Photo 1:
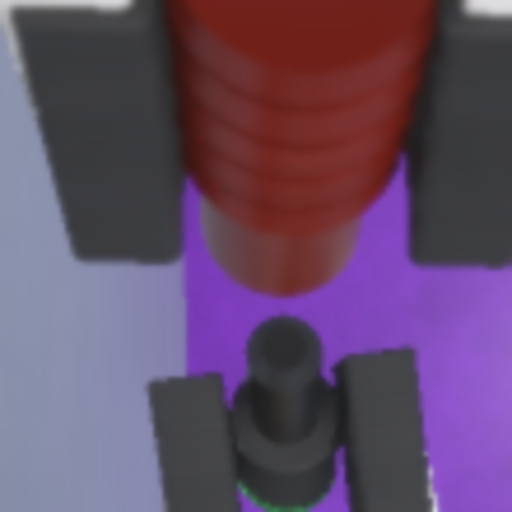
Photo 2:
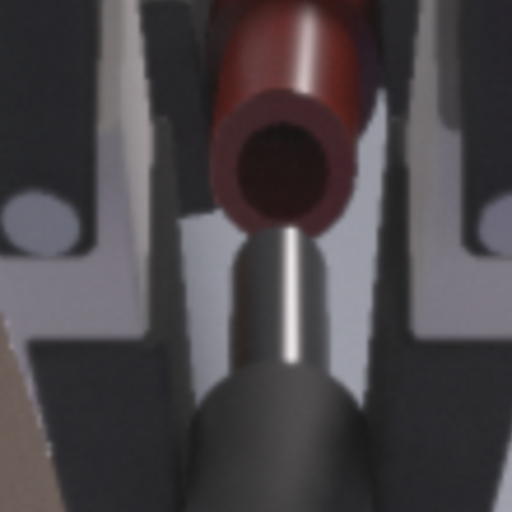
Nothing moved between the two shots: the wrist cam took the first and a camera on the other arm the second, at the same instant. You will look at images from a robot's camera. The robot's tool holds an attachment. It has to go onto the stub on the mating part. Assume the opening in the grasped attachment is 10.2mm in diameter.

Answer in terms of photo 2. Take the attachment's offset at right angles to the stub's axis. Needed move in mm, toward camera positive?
4.2 mm
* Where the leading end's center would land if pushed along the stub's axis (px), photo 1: [282, 313]
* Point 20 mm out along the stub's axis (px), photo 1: [283, 279]
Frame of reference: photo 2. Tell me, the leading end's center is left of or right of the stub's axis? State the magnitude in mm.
Right, 0.4 mm
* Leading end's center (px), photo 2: [282, 173]
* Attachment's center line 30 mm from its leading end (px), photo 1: [296, 53]
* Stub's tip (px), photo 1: [284, 347]
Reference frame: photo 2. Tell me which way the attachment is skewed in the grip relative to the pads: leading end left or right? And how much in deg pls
Left, 2.8 degrees
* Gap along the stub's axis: 24.7 mm
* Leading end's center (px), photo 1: [280, 221]
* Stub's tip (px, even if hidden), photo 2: [279, 265]
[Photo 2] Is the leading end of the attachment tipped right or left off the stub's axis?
Left
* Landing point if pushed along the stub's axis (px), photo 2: [283, 307]
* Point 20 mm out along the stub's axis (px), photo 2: [279, 154]
